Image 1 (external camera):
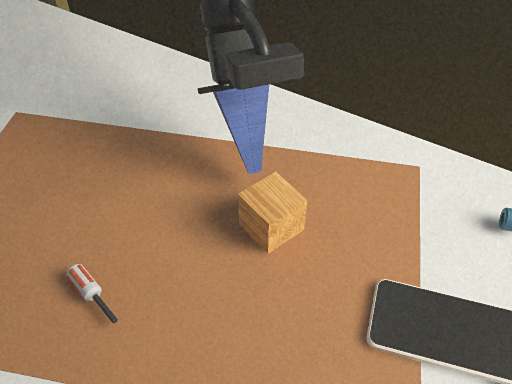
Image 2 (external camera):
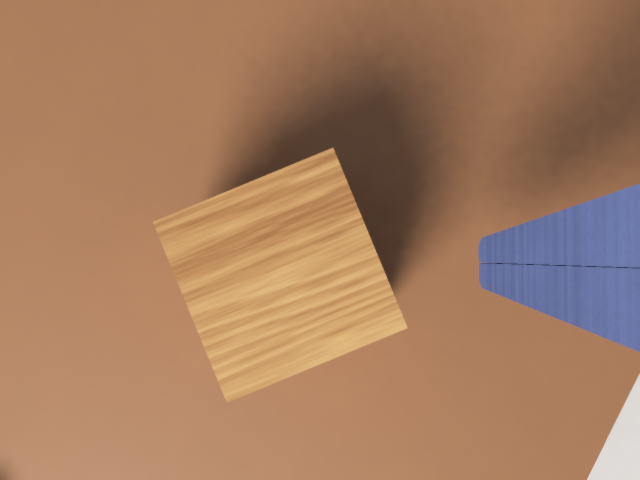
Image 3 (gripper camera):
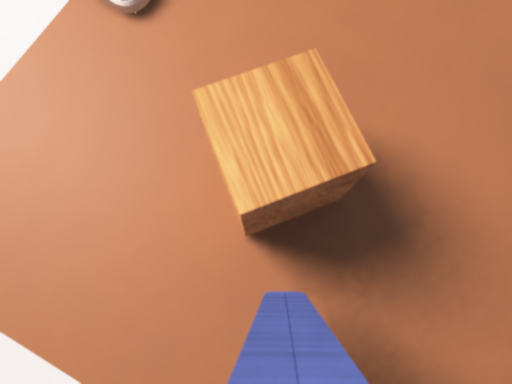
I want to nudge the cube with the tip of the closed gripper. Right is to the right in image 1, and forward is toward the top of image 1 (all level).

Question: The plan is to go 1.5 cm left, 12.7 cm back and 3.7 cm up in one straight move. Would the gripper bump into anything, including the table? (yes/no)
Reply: yes
